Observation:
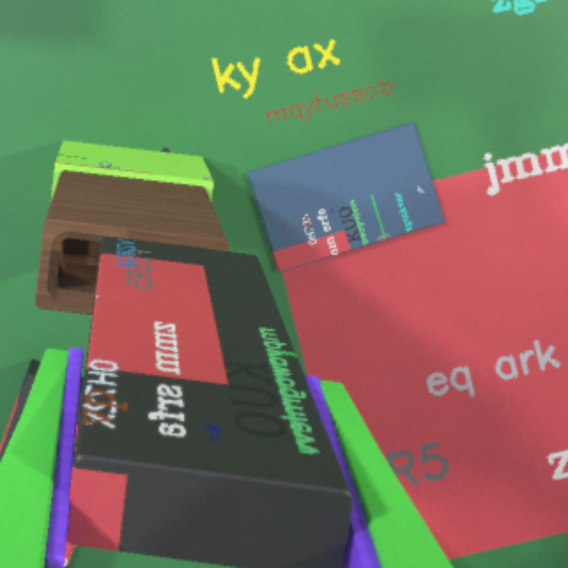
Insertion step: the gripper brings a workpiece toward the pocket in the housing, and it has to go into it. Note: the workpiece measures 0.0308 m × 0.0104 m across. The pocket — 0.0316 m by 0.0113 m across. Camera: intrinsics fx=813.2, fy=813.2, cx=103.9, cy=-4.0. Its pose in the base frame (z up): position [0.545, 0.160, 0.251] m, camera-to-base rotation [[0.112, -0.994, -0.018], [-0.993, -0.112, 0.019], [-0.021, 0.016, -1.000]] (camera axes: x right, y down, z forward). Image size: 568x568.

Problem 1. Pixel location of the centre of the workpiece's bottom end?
(177, 271)
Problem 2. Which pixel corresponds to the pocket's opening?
(131, 274)
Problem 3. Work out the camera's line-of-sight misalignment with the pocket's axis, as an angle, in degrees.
20
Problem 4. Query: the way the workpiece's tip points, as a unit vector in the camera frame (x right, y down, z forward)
[0.04, -0.05, 1.00]
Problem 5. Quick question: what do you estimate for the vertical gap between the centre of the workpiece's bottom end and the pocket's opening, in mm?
15.1
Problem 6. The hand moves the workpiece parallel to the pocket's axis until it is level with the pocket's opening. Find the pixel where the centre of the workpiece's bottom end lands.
(172, 245)
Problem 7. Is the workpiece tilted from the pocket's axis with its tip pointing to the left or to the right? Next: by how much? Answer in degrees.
1 degree right
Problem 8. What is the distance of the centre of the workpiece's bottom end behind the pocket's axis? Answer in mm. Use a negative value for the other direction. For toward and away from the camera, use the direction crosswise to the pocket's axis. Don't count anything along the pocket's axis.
-5.3
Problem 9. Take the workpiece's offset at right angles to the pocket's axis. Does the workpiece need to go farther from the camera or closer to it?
Farther from the camera, by 5.3 mm.
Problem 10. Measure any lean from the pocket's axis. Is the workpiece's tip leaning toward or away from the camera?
It's leaning toward the camera.
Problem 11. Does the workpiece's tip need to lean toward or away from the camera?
It needs to lean away from the camera.
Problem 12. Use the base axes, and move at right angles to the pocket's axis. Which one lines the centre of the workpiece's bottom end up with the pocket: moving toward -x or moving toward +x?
-x
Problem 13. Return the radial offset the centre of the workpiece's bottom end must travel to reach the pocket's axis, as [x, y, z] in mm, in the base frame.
[-7.2, 8.0, 0.0]
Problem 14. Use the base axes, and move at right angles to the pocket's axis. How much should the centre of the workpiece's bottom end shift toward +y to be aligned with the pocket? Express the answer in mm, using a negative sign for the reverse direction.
8.0
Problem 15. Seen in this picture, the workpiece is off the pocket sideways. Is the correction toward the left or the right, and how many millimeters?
Toward the left, 9.3 mm
